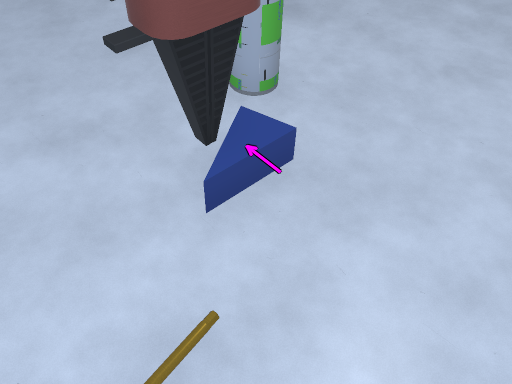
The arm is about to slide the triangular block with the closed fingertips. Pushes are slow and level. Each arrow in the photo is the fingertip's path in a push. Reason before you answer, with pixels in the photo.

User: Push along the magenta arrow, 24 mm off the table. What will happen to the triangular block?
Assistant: Center of mass: [248, 152]
Path: [279, 171] to [247, 146]
The line of the push goes through the center of mass.
That leaves almost no lever to turn it.
Answer: It slides along with almost no turn.
